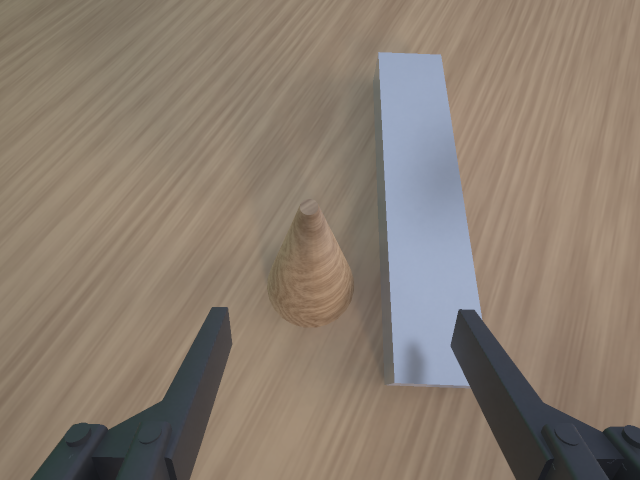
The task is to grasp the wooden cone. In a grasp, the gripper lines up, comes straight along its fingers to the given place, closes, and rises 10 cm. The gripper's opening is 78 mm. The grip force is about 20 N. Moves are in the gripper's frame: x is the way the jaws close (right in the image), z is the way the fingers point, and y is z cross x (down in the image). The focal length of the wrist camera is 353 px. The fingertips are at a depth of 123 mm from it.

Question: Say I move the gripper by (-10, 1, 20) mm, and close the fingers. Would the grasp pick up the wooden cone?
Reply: No.

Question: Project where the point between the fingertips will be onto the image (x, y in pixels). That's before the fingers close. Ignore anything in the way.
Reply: (314, 296)
